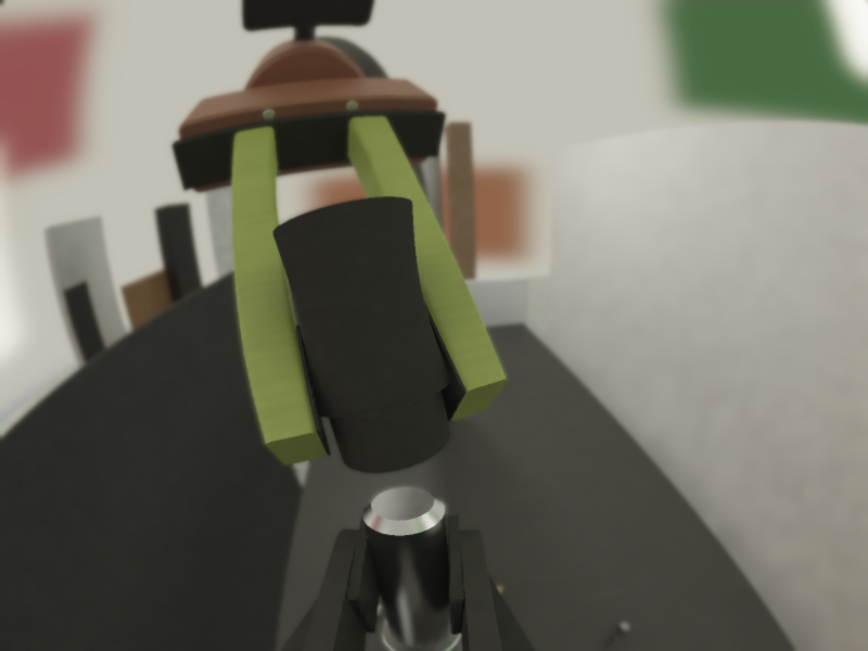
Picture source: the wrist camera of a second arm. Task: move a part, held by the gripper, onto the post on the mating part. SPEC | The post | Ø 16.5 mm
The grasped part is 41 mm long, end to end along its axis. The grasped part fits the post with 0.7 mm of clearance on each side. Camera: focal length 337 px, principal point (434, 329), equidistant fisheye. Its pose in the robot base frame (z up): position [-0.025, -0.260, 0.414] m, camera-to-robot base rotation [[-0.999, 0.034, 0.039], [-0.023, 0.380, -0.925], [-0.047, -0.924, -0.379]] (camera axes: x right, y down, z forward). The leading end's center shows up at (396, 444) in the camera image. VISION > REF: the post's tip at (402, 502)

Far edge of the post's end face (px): (400, 487)
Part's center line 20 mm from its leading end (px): (368, 339)
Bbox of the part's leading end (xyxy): [342, 421, 450, 474]
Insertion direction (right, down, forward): [0.06, 1.00, 0.08]
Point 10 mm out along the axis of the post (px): (397, 458)
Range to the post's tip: 6.9 cm
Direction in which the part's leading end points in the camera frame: [0.21, 0.97, 0.12]
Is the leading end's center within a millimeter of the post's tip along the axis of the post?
No
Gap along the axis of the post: 13 mm
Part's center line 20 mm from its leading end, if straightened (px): (386, 336)
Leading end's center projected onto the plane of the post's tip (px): (402, 502)
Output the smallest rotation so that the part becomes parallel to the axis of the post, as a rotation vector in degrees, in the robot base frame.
[3, -8, -3]
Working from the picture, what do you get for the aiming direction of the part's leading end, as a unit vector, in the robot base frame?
[-0.17, 0.25, -0.95]
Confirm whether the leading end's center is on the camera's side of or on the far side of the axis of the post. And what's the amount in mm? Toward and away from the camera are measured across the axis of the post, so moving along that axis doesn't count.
0 mm
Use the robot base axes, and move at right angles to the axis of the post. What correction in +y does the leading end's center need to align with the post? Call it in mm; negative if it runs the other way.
0
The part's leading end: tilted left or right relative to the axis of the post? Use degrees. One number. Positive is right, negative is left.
+9
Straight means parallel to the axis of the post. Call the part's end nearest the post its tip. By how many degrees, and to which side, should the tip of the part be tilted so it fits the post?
9° to the left
